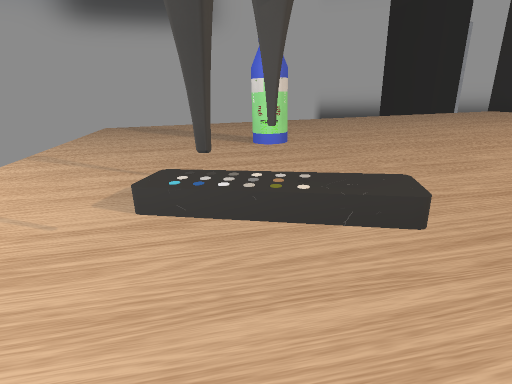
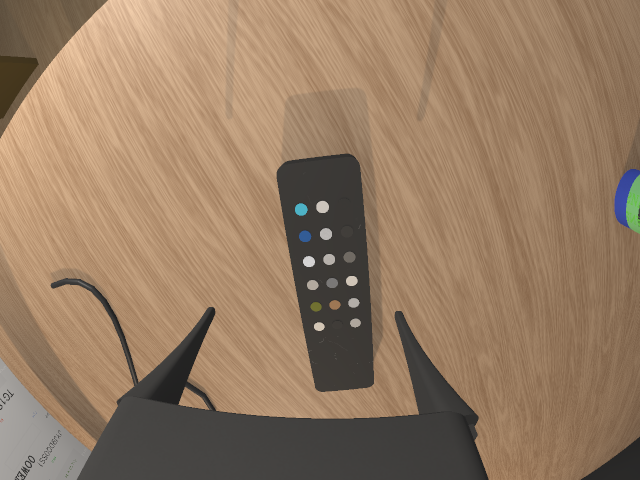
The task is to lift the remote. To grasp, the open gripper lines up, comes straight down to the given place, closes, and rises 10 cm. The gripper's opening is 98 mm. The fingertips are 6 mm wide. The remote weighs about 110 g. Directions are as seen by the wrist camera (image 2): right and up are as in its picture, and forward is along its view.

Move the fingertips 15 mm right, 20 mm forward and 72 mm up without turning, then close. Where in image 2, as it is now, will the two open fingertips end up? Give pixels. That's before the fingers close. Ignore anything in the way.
(249, 185) and (411, 187)

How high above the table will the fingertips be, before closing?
3 mm

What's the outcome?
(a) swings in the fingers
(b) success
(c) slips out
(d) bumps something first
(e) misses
b
